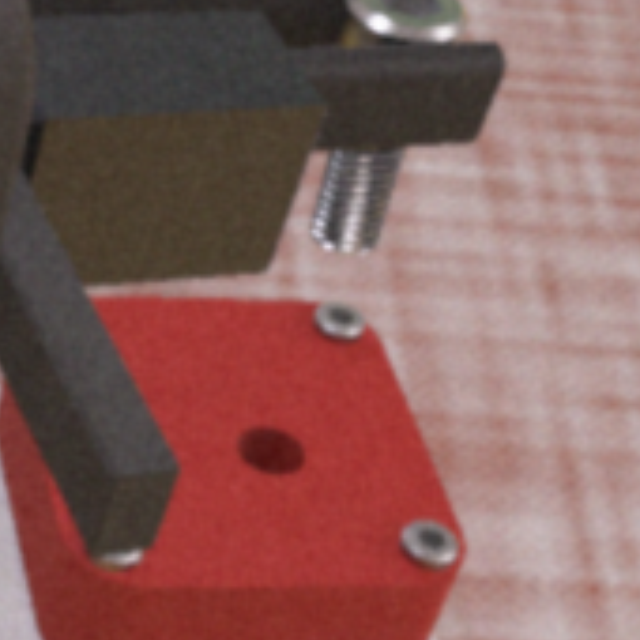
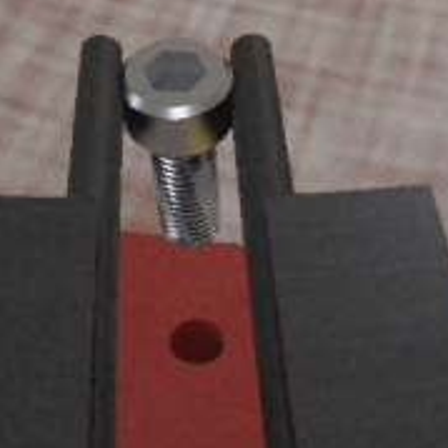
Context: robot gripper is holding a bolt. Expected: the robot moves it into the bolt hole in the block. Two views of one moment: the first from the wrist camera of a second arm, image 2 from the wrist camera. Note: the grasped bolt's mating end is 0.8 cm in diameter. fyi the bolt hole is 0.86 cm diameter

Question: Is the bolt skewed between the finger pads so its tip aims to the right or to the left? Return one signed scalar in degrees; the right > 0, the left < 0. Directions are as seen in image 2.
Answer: 3
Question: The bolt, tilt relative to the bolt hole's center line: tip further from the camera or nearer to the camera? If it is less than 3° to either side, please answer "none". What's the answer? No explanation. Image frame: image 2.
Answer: none
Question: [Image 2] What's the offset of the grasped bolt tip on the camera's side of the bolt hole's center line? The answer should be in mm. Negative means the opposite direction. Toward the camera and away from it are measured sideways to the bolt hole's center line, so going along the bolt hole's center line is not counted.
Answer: 0
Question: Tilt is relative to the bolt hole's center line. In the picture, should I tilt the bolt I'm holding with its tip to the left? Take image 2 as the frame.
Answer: Yes
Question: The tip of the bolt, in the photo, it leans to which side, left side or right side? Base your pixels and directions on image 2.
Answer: right
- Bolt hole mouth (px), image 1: (271, 450)
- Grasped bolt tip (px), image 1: (342, 236)
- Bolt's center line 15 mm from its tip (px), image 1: (376, 119)
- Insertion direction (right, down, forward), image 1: [-0.16, 0.70, 0.69]
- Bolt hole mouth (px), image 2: (197, 341)
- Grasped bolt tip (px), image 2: (191, 224)
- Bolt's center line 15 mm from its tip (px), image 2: (183, 152)
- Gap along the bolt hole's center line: 32 mm
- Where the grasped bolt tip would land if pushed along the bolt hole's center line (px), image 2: (197, 341)
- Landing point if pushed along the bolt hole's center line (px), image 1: (271, 451)
